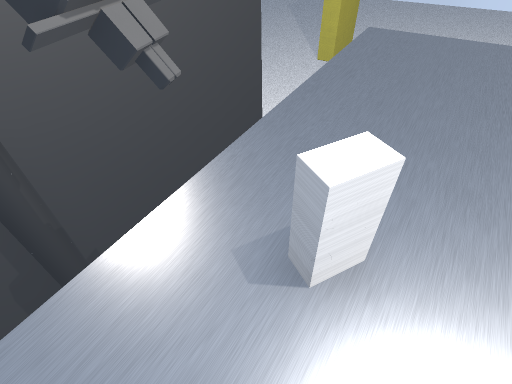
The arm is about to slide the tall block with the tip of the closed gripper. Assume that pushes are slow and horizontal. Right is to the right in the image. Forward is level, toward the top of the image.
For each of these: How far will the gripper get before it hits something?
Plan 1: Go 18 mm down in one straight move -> All the way
